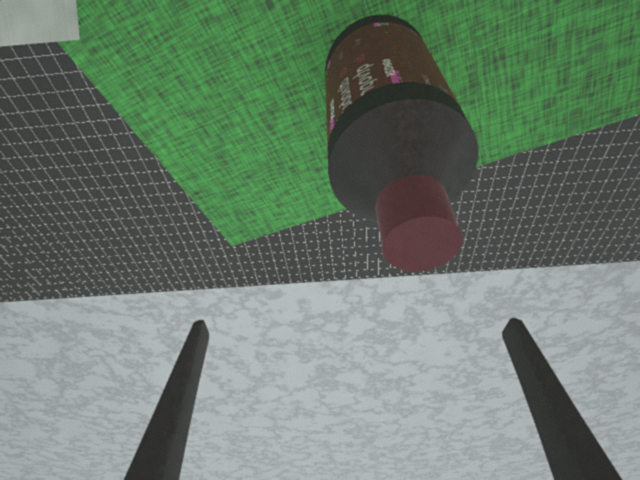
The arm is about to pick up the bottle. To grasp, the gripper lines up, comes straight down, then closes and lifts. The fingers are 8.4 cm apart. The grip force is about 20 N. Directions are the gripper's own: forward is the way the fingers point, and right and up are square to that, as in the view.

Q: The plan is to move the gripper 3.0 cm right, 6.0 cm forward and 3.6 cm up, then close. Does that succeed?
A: No

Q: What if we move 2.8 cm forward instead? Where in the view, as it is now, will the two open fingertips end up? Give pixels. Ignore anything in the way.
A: (224, 253) and (476, 251)

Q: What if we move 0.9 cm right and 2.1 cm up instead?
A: (224, 280) and (570, 278)
